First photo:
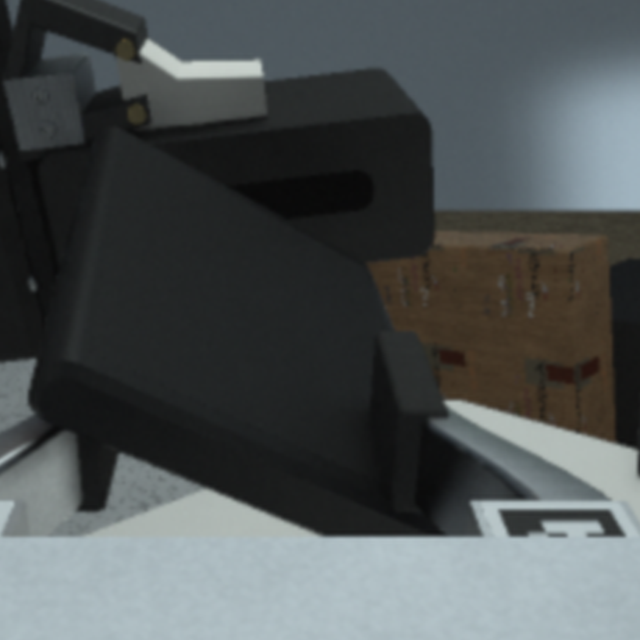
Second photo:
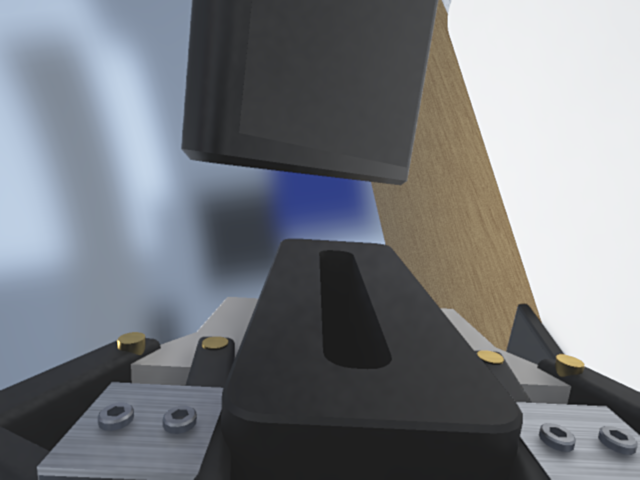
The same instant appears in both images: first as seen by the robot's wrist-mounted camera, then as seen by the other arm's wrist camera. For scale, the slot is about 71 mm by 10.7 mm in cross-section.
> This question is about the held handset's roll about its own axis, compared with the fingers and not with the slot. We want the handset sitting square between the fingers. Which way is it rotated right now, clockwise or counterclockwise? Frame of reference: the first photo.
Right now it's rotated clockwise, by 31°.
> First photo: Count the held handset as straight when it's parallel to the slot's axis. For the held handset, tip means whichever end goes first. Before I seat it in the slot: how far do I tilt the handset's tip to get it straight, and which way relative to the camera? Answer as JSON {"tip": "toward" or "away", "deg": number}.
{"tip": "away", "deg": 4}
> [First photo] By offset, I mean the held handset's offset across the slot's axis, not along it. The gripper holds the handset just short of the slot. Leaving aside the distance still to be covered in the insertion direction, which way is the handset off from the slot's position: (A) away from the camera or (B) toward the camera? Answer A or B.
B
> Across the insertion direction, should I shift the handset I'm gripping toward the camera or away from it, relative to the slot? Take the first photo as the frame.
I should shift it away from the camera.
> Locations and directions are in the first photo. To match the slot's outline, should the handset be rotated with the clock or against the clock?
against
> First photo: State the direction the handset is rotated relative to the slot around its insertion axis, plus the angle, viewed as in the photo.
clockwise, 38°
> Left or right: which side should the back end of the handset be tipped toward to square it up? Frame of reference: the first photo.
Left
